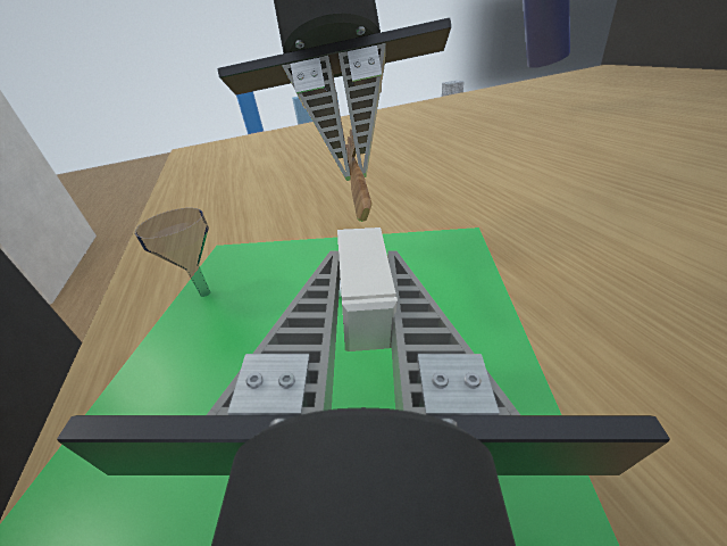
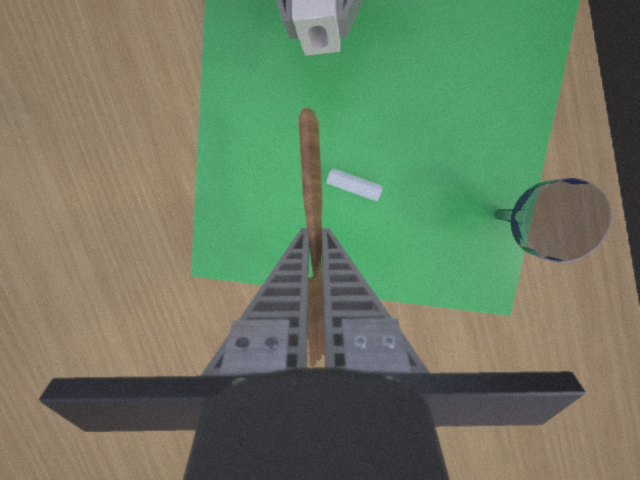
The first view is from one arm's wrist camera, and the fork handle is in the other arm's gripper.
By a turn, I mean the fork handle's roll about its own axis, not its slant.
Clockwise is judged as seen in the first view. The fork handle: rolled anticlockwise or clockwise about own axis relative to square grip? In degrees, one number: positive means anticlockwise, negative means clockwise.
-28.2
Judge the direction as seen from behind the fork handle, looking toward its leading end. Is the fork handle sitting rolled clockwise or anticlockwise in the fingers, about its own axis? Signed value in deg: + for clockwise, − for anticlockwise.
-28.2
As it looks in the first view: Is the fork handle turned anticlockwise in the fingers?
no
